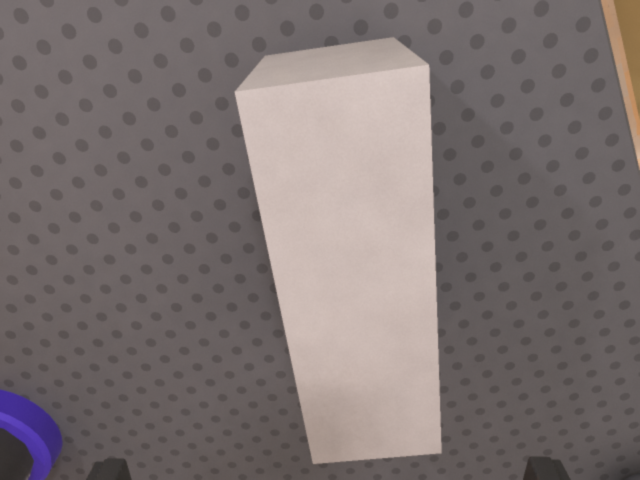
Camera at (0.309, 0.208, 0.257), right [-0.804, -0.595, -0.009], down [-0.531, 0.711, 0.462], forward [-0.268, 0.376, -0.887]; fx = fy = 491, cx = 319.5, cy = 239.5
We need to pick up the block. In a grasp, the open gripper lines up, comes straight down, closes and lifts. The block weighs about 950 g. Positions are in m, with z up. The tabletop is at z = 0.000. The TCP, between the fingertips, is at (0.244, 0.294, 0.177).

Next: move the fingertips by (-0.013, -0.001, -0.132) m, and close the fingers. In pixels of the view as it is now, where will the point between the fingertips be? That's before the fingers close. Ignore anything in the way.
(347, 249)

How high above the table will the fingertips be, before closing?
0.045 m

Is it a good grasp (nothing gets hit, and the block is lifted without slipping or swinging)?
Yes

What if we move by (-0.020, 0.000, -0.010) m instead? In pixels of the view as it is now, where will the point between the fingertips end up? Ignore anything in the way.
(383, 475)

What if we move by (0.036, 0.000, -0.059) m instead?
(239, 277)

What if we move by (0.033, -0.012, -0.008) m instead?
(244, 364)

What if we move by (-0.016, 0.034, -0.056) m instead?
(306, 410)

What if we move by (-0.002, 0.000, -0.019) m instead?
(330, 422)
